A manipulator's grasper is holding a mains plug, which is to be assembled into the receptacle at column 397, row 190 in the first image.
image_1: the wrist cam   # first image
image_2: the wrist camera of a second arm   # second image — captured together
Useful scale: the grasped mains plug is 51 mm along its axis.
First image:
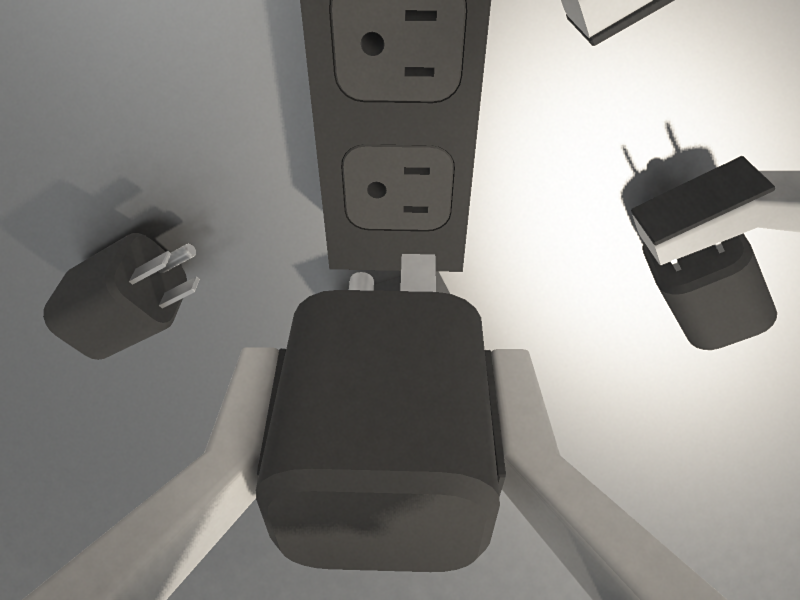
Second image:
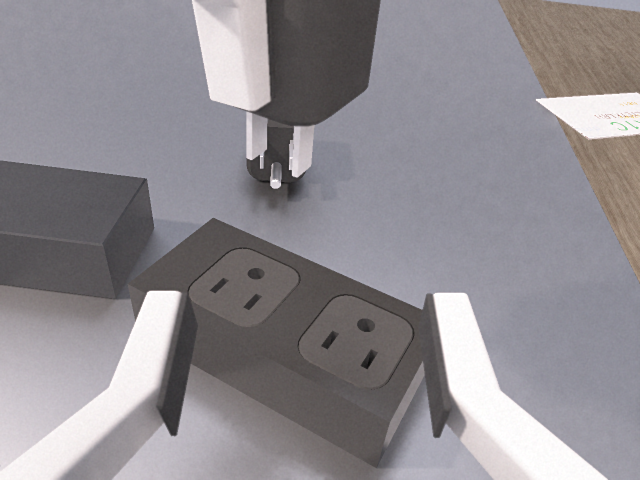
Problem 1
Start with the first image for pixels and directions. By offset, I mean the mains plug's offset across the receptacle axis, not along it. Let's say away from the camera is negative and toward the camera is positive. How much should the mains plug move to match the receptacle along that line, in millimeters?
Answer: -14.1 mm

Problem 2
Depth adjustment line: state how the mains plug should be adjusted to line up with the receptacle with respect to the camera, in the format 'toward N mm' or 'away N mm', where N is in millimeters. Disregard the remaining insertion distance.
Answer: away 14.1 mm

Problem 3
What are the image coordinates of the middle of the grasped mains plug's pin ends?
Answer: (391, 280)

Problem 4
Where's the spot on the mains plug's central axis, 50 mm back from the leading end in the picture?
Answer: (378, 527)

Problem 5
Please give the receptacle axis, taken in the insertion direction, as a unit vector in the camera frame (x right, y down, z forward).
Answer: [0.03, -0.70, 0.71]

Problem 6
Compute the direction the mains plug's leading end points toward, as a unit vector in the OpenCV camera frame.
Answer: [0.03, -0.70, 0.71]

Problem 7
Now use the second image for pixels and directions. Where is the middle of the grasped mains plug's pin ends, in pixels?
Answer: (290, 154)

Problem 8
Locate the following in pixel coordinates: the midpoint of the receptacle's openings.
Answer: (245, 284)

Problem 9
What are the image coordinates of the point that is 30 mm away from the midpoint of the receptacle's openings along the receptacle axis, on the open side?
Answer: (244, 207)

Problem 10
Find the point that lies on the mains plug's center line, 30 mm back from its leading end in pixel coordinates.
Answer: (296, 29)

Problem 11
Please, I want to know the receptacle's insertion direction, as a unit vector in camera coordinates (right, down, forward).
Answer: [-0.08, 0.76, 0.64]

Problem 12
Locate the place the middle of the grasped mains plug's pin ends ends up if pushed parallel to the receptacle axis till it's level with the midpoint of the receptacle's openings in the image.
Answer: (282, 302)

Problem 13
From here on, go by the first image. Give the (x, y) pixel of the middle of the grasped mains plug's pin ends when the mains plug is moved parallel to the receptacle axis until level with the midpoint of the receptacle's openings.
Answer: (399, 144)
